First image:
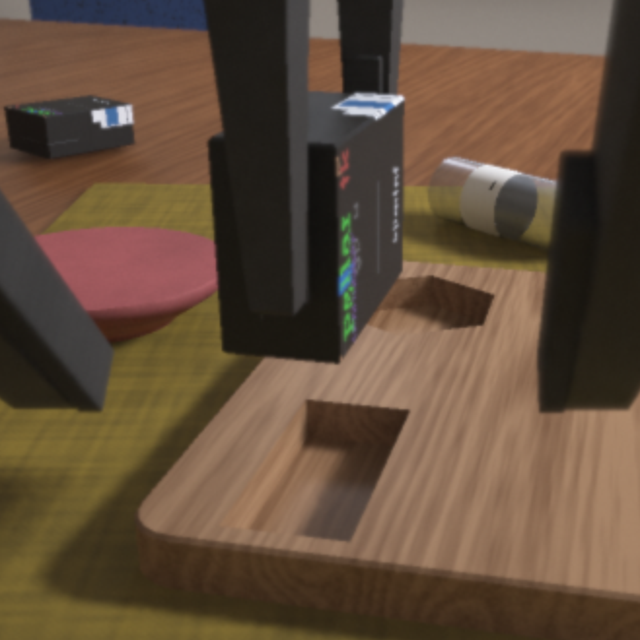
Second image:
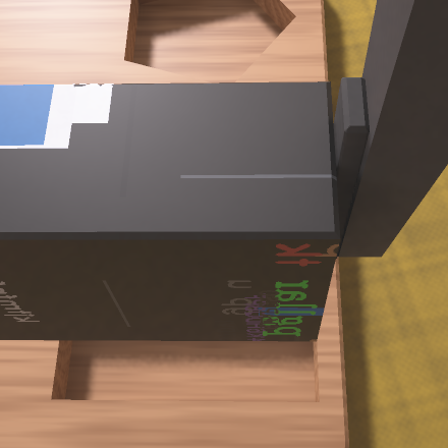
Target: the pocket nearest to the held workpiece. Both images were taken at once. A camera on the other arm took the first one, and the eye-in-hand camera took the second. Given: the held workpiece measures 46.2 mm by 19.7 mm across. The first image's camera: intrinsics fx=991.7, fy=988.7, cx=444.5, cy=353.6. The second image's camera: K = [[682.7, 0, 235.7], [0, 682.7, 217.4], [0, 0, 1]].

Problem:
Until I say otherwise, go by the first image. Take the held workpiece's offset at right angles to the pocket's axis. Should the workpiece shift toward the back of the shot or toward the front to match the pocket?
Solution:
Toward the front

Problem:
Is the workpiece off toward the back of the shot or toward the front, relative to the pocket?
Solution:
Toward the back
